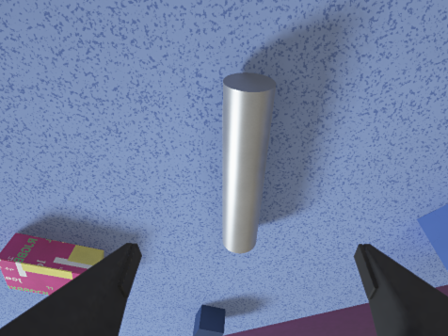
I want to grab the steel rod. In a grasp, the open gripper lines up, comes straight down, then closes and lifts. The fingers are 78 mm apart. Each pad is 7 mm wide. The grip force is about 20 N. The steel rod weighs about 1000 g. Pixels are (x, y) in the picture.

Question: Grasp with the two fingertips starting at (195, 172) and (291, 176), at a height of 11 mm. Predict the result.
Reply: It's held firmly, and lifts cleanly.
